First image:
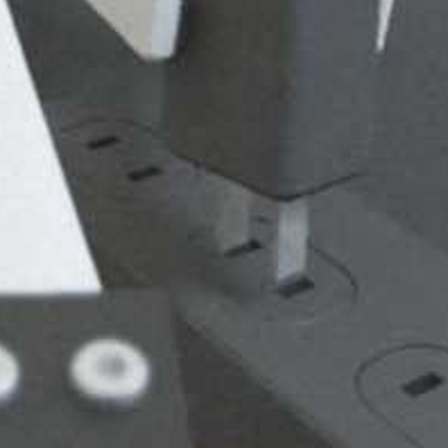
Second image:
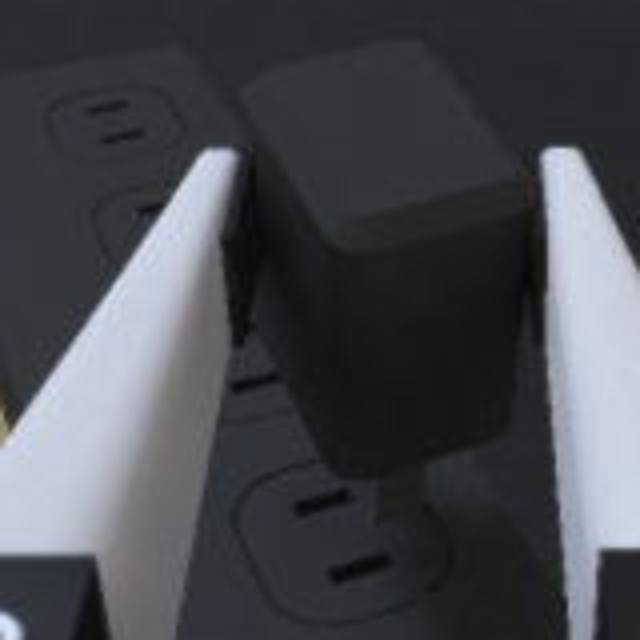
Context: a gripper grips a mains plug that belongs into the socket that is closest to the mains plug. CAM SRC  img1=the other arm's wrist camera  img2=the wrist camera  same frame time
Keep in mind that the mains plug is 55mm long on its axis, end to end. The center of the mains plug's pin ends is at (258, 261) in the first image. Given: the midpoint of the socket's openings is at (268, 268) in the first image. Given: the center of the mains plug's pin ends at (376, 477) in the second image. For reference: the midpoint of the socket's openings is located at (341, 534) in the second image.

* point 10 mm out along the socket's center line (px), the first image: (278, 219)
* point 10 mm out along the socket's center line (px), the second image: (337, 471)
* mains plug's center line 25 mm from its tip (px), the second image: (380, 333)
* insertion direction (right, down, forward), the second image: [0.00, 0.85, 0.53]
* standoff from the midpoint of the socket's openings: 5.1 mm
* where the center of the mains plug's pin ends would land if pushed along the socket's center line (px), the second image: (378, 508)
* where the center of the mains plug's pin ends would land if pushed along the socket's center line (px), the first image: (254, 286)

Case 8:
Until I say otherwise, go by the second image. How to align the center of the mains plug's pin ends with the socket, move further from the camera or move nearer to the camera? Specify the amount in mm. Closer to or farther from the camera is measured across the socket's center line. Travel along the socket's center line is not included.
4.2 mm nearer

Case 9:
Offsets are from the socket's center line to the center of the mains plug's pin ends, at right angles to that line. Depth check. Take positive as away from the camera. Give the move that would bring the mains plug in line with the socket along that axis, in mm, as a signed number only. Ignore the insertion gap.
-4.2

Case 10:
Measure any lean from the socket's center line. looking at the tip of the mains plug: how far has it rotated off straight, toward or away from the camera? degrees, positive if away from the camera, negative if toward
+10°

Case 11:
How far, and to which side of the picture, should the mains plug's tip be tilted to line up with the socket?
3° to the right

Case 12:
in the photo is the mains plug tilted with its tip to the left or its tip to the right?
left

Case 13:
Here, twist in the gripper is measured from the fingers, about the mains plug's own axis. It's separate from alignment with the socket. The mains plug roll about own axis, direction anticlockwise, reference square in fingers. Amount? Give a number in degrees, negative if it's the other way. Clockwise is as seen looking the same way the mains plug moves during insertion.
25

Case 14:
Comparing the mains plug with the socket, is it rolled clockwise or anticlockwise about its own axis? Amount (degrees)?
1° anticlockwise

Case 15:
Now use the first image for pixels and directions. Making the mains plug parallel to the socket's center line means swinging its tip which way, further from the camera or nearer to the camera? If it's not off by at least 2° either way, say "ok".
further

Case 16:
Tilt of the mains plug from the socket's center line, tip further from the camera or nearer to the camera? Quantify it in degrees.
7° nearer

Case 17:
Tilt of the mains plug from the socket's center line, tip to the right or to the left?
right

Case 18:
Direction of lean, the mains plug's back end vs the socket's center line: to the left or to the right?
left
